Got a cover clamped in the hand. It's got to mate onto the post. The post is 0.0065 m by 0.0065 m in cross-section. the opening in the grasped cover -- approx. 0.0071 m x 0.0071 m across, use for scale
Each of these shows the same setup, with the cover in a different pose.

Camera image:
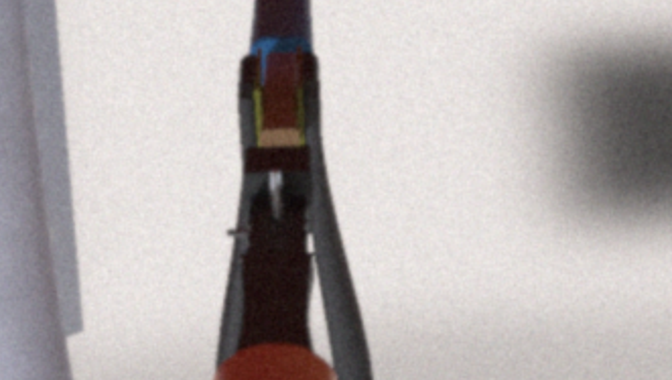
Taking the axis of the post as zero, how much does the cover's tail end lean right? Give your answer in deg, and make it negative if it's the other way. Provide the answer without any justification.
0

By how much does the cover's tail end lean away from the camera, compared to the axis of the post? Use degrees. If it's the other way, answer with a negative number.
0

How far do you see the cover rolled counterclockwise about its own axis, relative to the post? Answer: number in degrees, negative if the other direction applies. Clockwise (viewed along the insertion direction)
0

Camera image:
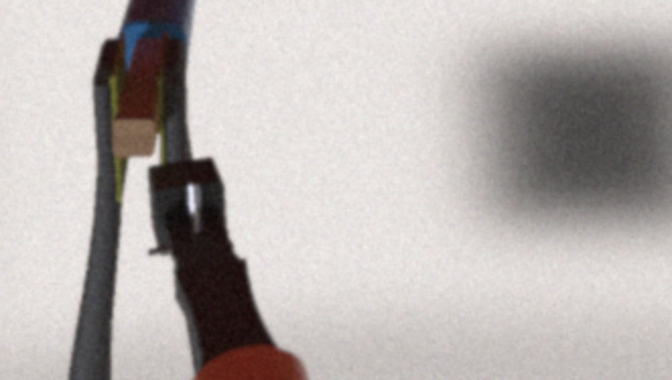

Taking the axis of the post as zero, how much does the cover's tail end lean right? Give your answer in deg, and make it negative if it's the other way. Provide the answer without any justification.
+11

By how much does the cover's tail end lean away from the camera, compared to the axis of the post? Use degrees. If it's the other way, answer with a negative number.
-4

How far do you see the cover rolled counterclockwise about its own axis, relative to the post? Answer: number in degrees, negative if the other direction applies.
+3

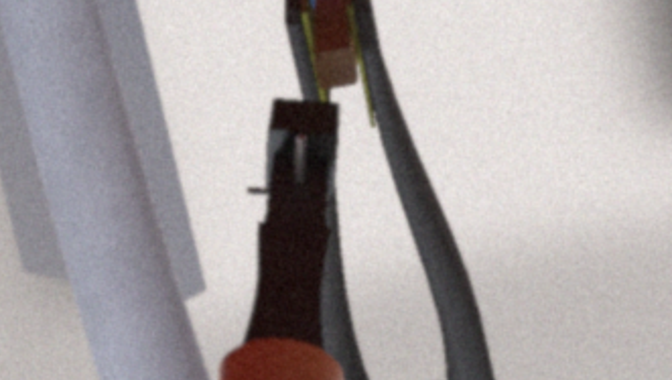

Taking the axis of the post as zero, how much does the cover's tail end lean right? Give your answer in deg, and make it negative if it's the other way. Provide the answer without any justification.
-3

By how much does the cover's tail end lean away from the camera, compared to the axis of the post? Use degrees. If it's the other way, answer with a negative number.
+5

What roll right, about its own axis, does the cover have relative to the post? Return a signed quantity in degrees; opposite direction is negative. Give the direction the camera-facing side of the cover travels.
+14

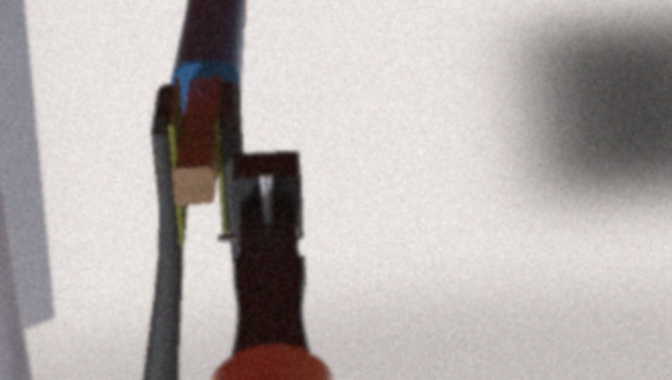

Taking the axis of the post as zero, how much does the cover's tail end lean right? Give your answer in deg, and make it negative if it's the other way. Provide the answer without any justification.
0

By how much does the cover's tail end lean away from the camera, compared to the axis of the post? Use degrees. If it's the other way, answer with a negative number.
-2

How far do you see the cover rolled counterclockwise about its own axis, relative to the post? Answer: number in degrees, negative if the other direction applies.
0

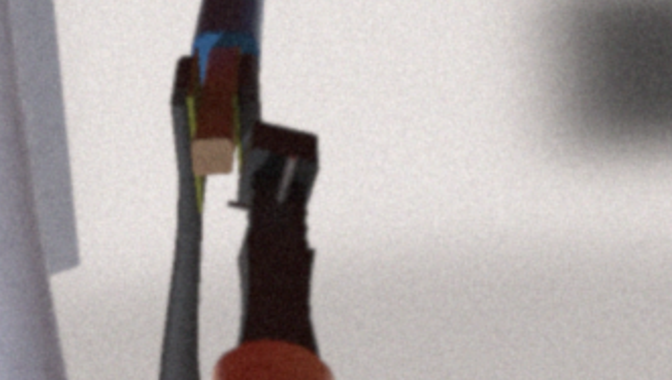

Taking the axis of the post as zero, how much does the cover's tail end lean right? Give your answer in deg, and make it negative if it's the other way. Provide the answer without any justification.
0

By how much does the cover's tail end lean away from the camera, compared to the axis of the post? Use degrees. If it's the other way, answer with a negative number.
0

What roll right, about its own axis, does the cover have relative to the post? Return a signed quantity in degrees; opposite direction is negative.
+17

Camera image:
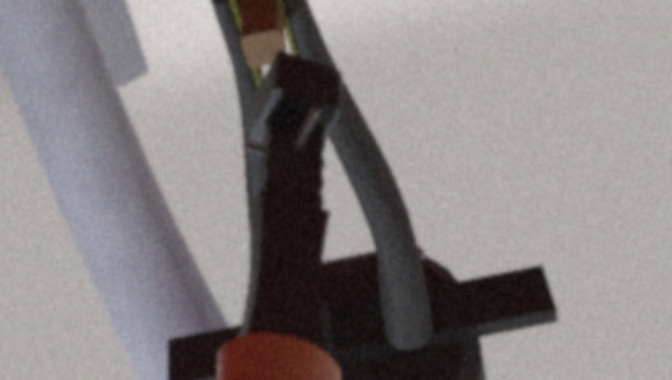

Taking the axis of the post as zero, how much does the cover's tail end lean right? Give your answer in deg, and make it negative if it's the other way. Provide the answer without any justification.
-6

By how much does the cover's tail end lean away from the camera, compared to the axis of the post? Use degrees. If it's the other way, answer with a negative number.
0

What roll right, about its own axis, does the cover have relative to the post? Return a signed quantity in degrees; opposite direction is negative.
+34
